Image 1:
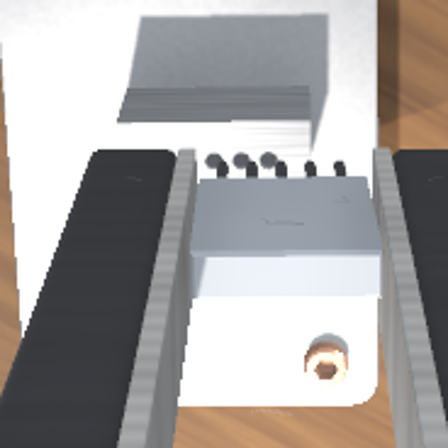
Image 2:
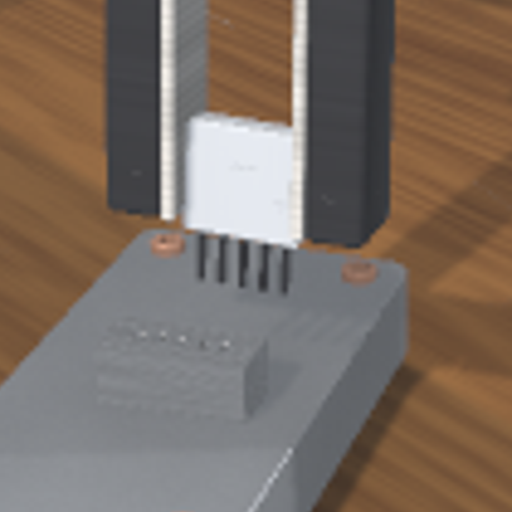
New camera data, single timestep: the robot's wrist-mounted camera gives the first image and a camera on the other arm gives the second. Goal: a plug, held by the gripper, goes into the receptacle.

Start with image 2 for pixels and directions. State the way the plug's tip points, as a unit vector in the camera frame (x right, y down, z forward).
[-0.07, 0.95, 0.29]

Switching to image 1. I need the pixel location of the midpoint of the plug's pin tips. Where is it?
(281, 165)

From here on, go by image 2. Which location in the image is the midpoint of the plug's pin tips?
(242, 286)

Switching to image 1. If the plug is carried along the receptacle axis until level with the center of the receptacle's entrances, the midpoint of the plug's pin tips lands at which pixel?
(282, 130)

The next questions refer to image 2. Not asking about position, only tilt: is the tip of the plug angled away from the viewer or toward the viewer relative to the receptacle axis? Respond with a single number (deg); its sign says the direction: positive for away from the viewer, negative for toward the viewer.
-5

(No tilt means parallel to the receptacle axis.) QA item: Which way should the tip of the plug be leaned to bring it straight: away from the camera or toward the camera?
The tip should be leaned 5° away from the camera.

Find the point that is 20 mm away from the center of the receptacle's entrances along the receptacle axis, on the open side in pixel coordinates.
(176, 182)

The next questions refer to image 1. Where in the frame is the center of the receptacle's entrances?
(214, 161)

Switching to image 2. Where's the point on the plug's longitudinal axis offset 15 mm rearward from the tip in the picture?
(249, 161)

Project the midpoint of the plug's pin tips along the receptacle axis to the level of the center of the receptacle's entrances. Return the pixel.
(243, 336)

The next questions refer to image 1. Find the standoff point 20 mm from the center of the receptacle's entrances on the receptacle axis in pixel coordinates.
(196, 294)

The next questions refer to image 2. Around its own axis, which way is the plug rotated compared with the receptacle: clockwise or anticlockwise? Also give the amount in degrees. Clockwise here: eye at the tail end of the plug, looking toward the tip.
clockwise, 1 degree

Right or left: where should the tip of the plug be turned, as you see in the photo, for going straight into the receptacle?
right

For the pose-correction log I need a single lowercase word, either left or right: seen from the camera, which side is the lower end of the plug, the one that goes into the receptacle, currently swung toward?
left

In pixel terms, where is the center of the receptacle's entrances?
(181, 341)

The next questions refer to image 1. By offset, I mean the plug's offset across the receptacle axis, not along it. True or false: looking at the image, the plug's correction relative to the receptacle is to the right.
False
